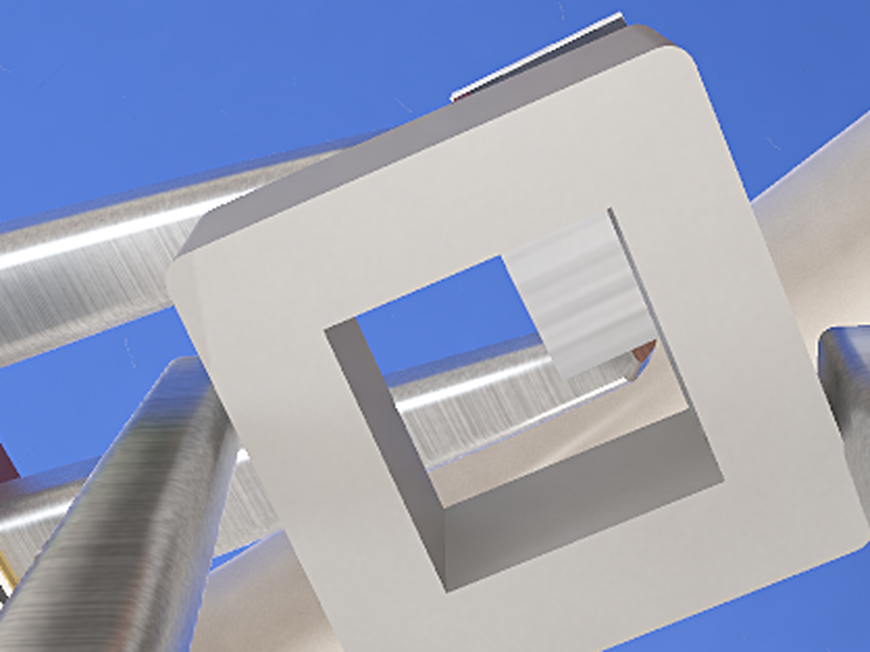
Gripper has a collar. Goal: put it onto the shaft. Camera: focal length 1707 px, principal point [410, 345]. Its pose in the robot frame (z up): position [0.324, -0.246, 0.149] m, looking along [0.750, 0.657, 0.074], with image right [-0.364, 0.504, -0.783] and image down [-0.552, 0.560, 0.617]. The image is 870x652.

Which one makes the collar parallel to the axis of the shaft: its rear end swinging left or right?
left
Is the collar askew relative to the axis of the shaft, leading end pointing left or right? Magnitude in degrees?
left, 2°
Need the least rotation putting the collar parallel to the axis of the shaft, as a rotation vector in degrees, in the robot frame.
[-1, 2, 1]
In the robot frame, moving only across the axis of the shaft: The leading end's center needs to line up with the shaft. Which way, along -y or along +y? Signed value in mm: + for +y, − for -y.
0.9
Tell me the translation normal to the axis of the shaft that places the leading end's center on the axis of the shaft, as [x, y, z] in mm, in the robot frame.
[-2.1, 0.9, -9.8]
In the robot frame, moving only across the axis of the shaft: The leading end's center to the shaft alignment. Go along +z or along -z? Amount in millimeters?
-z, 9.8 mm
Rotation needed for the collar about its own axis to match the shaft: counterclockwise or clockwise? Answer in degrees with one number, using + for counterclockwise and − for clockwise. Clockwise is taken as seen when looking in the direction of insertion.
3
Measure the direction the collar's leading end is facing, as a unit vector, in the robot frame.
[0.87, 0.49, -0.10]
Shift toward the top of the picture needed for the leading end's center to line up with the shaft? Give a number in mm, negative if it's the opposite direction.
4.7
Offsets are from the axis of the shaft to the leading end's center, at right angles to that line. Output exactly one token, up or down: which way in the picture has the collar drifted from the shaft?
down
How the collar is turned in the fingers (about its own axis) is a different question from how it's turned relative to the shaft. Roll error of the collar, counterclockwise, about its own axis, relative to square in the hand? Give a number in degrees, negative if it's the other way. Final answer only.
20
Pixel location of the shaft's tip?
[606, 264]
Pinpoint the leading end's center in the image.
[513, 341]
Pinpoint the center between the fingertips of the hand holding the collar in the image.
[529, 370]
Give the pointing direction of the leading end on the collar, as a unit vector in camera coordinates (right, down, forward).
[0.01, -0.27, 0.96]
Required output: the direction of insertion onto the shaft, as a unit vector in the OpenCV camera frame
[0.05, -0.29, 0.96]
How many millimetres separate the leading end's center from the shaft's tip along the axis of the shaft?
Hard to tell when looking along the axis: about 0 to 17 mm. A look from the side would help.
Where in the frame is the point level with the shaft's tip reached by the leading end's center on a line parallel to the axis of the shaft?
[512, 310]
